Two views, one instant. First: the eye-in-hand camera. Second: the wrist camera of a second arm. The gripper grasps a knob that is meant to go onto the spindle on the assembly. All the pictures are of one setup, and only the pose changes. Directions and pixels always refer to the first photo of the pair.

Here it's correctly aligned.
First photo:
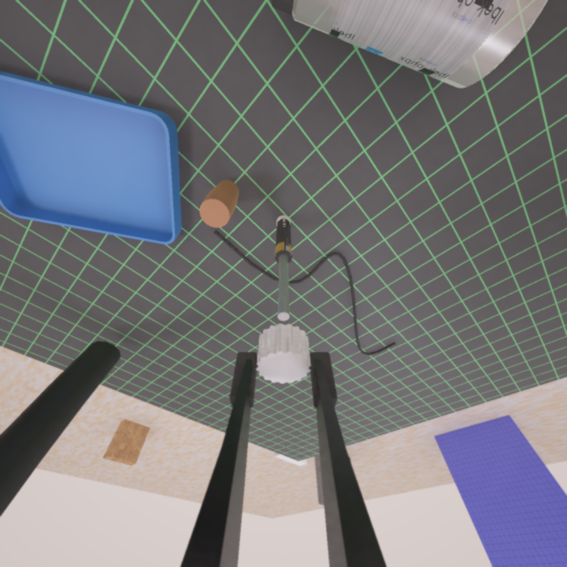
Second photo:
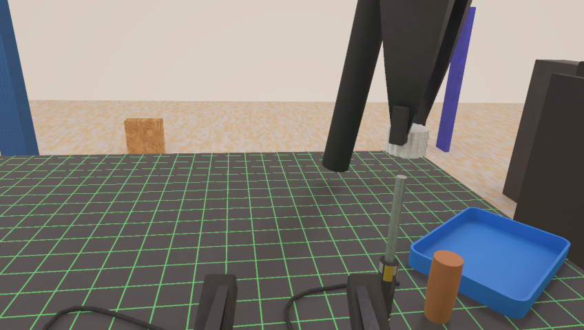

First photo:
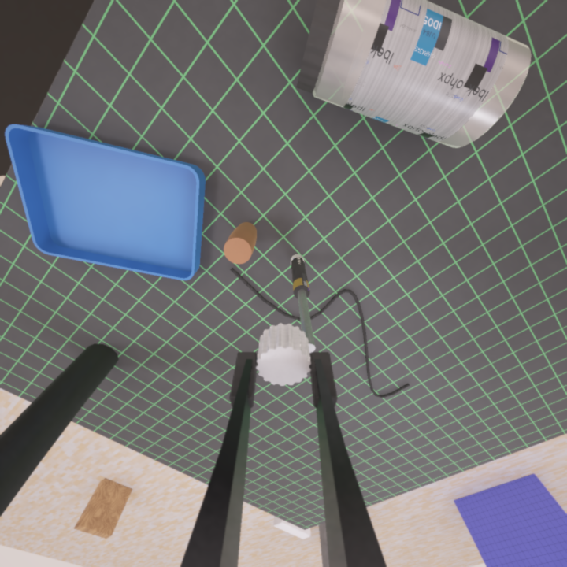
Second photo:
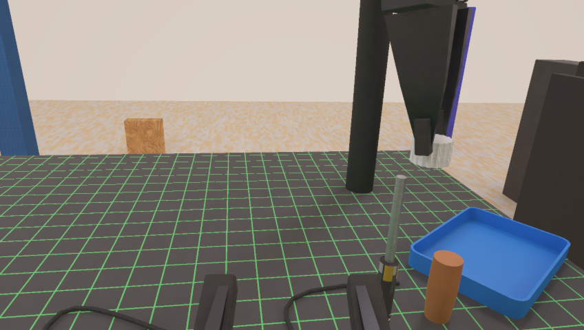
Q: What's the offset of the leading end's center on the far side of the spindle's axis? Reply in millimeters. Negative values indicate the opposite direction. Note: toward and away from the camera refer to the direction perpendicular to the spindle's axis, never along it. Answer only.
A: -13.6
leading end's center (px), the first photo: (283, 342)

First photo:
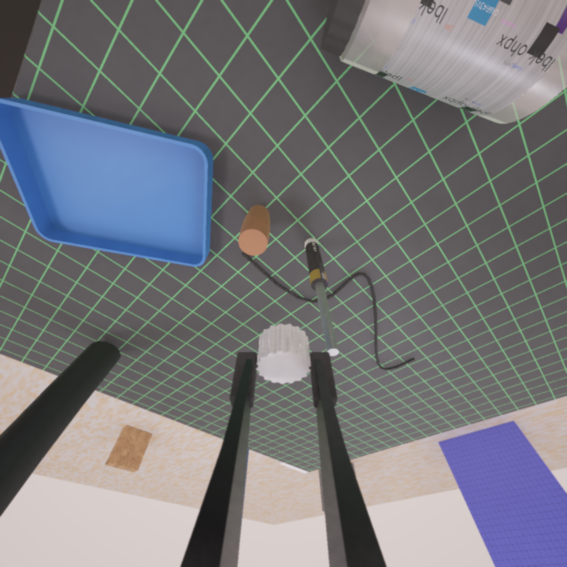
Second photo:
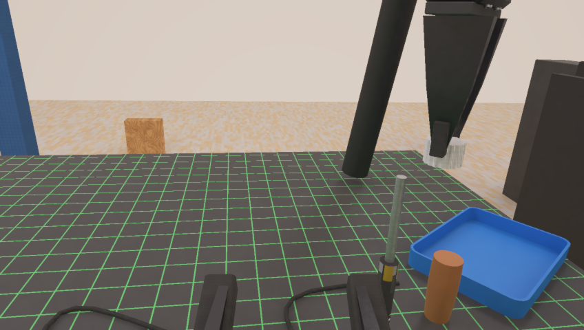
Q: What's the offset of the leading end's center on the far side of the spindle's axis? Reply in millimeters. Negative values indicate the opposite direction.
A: -21.2
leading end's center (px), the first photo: (283, 340)

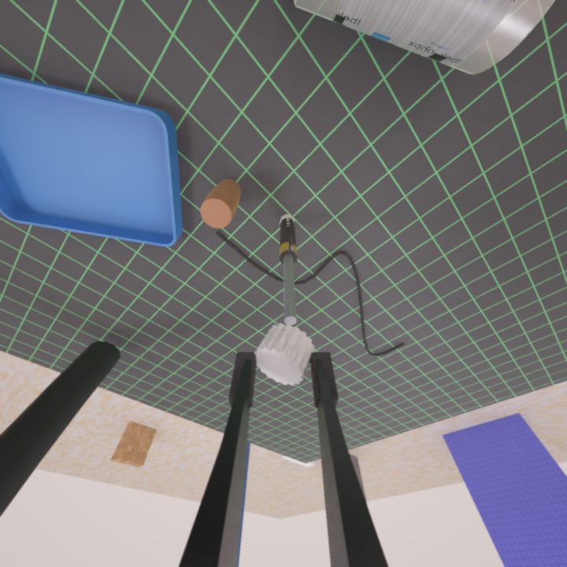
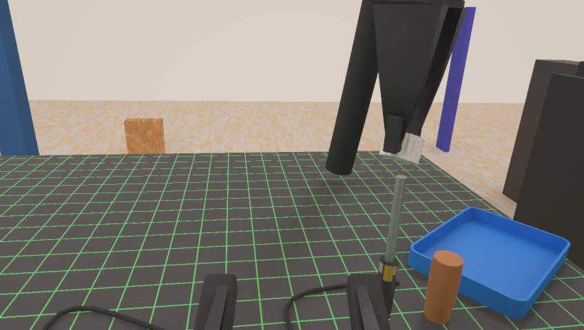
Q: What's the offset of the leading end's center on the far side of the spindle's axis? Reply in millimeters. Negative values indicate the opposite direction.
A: 3.7
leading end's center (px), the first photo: (291, 341)

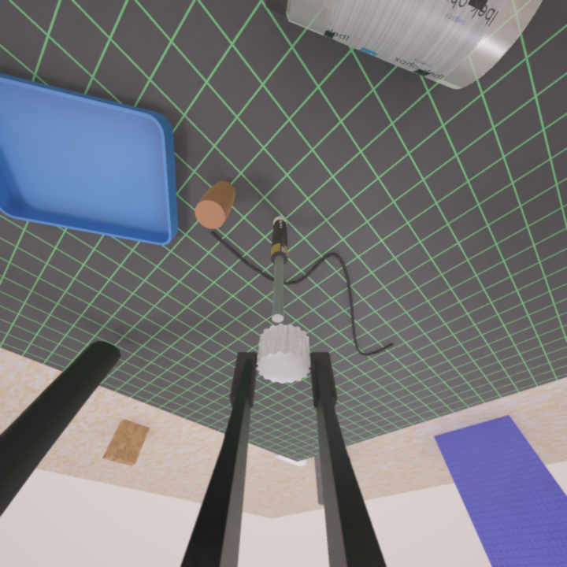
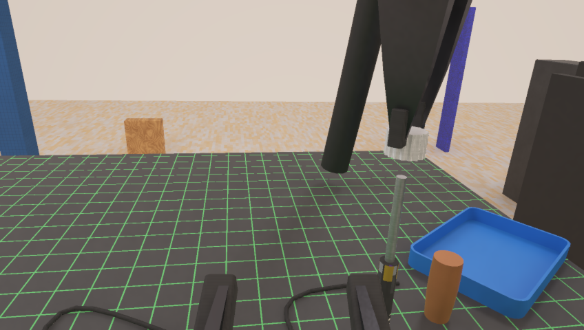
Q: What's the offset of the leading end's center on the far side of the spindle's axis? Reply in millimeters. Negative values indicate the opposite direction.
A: -0.7
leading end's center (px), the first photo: (284, 340)

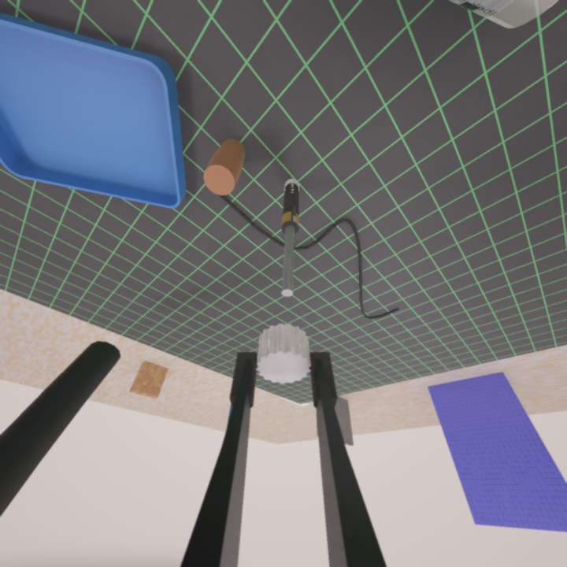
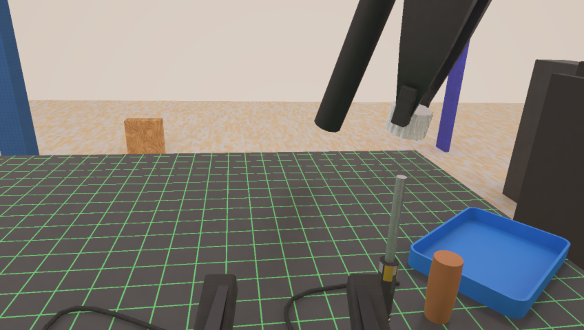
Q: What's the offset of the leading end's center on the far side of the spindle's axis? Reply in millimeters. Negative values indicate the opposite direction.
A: 2.4
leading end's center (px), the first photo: (283, 340)
